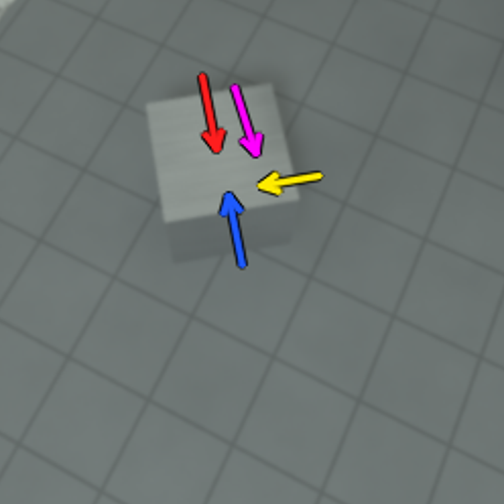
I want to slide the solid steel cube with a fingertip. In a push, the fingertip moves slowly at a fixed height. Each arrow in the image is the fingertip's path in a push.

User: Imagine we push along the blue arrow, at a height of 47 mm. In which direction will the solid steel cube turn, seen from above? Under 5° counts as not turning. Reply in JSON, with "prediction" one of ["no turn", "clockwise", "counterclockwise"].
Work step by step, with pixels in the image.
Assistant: The push goes from [242, 264] to [228, 195].
In the image, it goes mostly up.
The center of mass is at [221, 176]. Projected to the push's height, it's at [220, 156].
The push's line passes through the center of mass.
Pushing up, through the center of mass, slides it with almost no turn.
Answer: {"prediction": "no turn"}
